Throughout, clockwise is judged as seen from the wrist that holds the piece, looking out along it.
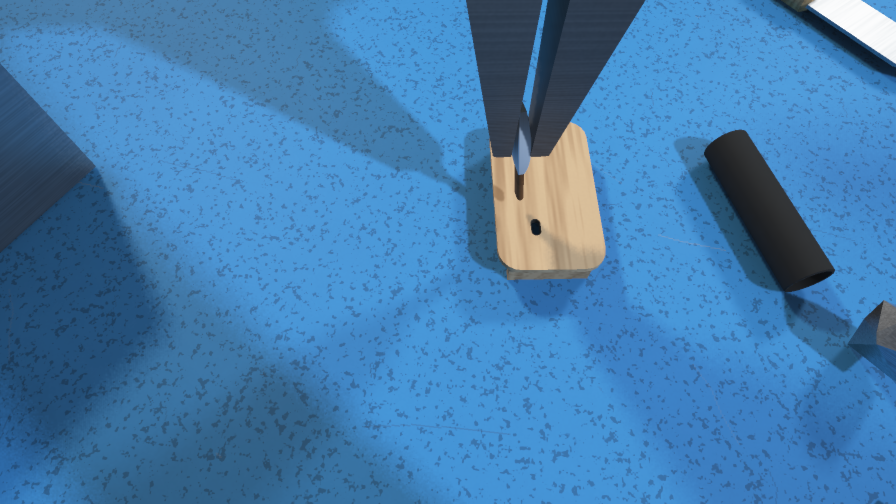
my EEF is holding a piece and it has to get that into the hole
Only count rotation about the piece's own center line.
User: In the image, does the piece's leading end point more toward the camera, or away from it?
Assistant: Away

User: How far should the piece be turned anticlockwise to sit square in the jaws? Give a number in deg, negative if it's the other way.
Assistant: -10
